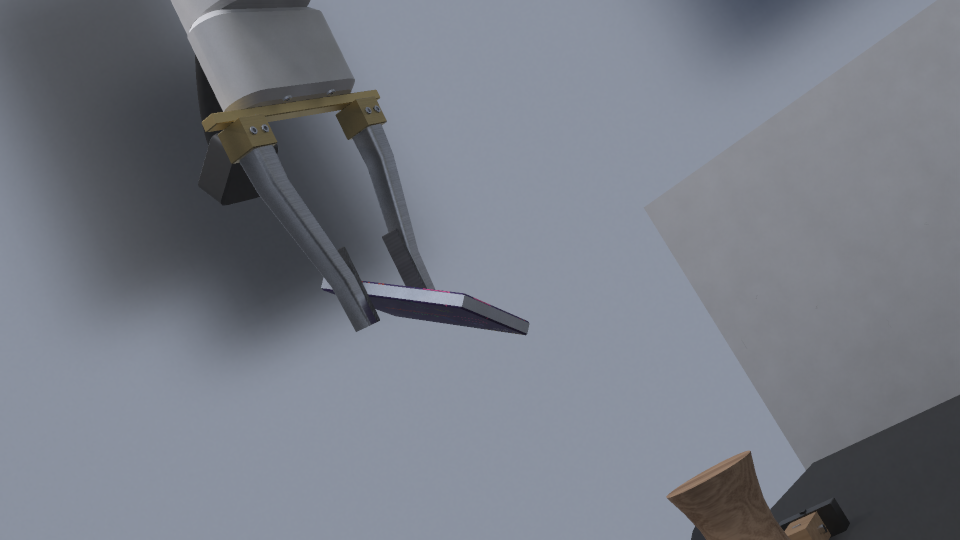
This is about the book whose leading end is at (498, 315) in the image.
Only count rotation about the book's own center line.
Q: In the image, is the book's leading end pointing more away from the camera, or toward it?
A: Toward
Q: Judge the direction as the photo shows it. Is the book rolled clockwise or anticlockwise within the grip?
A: Clockwise
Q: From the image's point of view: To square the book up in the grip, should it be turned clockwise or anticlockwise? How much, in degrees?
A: Anticlockwise, 29 degrees
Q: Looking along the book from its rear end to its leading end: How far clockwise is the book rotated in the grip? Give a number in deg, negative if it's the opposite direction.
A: -29
